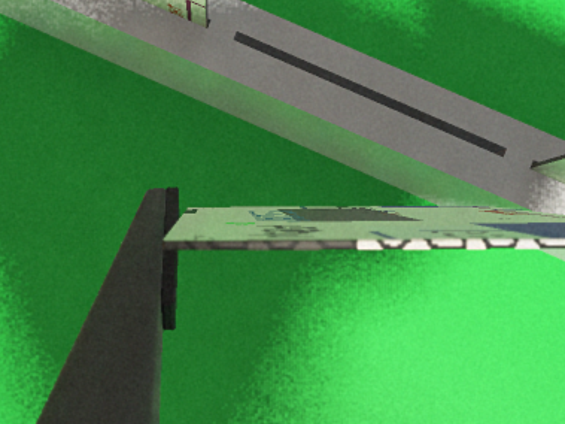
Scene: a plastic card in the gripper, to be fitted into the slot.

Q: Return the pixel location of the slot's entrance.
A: (369, 93)

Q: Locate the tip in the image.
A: (335, 209)

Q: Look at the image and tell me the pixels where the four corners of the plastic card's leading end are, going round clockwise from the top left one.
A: (195, 207), (475, 205), (475, 210), (195, 212)

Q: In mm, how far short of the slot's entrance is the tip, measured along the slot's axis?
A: Unclear when looking along the axis: probably 0 to 7 mm. A side view would settle it.

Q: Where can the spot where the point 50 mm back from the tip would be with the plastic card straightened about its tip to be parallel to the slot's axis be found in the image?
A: (388, 188)

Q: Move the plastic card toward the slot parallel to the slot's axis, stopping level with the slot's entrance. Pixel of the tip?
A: (333, 209)

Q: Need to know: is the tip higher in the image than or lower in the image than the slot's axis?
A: Lower

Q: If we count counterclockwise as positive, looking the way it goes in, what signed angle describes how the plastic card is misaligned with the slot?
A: 24.3°

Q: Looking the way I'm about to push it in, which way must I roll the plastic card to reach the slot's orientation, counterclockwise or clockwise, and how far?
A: Clockwise, 24.3°.

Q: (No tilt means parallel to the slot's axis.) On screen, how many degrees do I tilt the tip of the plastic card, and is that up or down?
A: 5.2°, down

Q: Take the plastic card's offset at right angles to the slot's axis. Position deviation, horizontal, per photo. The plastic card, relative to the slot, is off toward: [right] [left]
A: Left

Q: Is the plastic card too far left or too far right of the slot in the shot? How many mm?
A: Left, 7 mm

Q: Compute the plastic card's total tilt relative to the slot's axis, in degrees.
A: 5.2°
